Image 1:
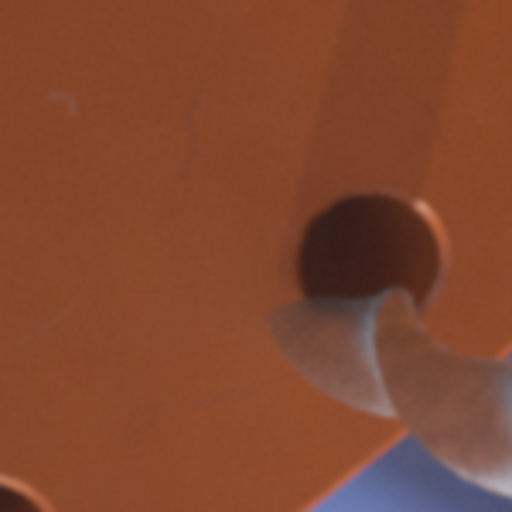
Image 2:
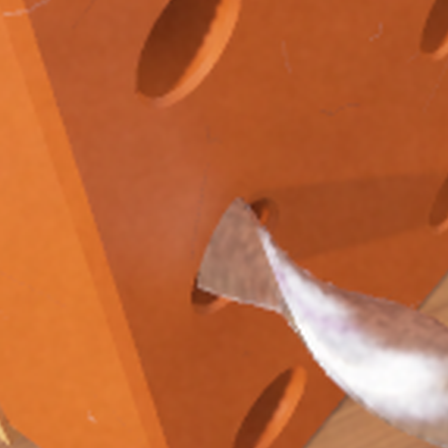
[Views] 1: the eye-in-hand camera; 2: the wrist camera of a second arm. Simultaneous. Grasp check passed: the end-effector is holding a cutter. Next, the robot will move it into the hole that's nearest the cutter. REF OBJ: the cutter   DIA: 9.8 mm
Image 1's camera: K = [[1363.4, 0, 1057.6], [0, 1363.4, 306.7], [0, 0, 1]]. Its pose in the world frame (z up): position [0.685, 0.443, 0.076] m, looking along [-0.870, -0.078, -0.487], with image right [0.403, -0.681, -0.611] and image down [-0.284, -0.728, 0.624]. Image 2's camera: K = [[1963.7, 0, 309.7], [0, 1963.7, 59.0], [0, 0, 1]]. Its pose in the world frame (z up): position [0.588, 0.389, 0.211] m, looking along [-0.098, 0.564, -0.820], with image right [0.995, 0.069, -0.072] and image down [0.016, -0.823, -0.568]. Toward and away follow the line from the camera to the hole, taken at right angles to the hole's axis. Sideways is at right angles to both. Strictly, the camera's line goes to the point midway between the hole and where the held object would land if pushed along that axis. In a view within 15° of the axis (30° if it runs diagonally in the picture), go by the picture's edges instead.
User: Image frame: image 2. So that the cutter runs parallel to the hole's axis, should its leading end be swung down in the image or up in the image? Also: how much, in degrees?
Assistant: 0 degrees
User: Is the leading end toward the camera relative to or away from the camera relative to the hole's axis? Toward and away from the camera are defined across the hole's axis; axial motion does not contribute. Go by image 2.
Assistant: Toward
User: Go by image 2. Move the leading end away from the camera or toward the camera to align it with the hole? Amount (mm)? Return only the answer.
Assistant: Away, 6.2 mm
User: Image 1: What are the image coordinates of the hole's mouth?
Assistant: (375, 261)
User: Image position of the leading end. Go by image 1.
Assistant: (331, 323)
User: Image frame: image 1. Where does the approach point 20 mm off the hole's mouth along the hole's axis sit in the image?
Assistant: (477, 302)
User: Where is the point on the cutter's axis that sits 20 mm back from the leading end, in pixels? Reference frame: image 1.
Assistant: (429, 373)
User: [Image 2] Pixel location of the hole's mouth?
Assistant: (235, 256)
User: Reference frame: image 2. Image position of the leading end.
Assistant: (220, 243)
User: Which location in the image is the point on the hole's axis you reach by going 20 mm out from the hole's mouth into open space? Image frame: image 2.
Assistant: (410, 374)
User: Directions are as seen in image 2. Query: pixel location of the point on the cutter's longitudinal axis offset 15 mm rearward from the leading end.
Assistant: (353, 332)
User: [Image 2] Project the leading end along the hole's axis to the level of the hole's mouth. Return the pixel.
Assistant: (215, 240)
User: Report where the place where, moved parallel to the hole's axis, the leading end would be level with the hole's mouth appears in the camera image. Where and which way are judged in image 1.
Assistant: (328, 322)
